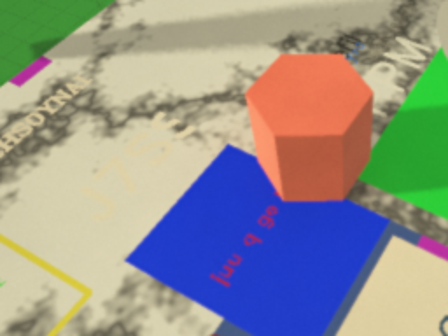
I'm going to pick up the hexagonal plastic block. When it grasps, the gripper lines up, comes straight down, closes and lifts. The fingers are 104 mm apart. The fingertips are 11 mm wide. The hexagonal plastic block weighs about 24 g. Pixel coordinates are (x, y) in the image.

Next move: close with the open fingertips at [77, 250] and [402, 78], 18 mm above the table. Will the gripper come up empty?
No
